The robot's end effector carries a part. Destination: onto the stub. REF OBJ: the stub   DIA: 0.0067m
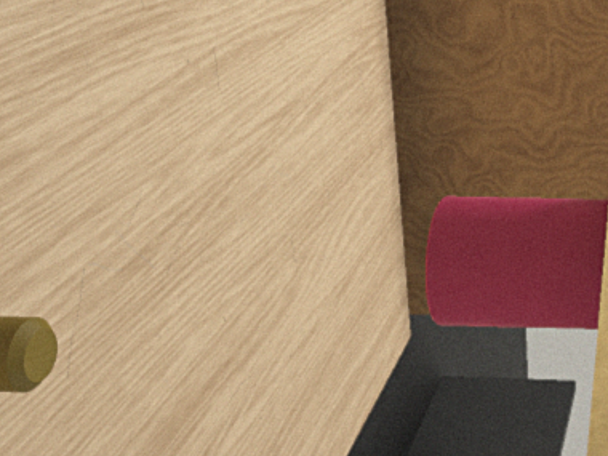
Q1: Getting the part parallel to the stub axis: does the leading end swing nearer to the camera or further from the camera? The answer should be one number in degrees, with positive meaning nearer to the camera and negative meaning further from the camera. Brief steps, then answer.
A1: If it were straight, the part would be seen about 76° from end-on
It's seen about 76° from end-on
Its tail end leans 76 - 76 = 0°
=> 0
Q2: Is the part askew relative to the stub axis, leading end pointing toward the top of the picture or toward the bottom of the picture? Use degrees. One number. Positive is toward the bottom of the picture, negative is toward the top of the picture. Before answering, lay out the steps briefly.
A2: Leading end at [442, 260]
10 mm back along its center line: [523, 261]
If it were straight, that would be at [523, 262]
The difference has a component of 0.3 px toward the top of the picture
At about 8.44 px/mm, that's 0.3 / 8.44 = 0.0 mm
Its tail end leans asin(0.0 / 10) = 0° that way
=> 0
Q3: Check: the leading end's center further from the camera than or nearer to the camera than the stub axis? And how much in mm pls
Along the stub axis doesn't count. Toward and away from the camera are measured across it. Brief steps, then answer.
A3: Leading end at [442, 260], stub at [41, 354]
Gap along the axis ≈ 28.6 mm
Pushed straight on, it lands at [213, 253]
Its miss has a component of 154.4 px further from the camera
Scale that way ≈ 4.95 px/mm
Offset = 154.4 / 4.95 = 31.2 mm
=> Further, 31.2 mm
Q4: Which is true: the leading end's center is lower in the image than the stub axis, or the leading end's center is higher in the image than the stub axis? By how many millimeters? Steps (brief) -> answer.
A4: Leading end at [442, 260], stub at [41, 354]
Gap along the axis ≈ 28.6 mm
Pushed straight on, it lands at [213, 253]
Its miss has a component of 104.4 px toward the top of the picture
Scale that way ≈ 9.62 px/mm
Offset = 104.4 / 9.62 = 10.9 mm
=> Higher, 10.9 mm
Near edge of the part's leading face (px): [425, 256]
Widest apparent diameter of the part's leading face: 129 px
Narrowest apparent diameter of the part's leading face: 32 px
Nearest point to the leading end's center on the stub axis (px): [346, 365]
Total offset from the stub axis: 33.0 mm
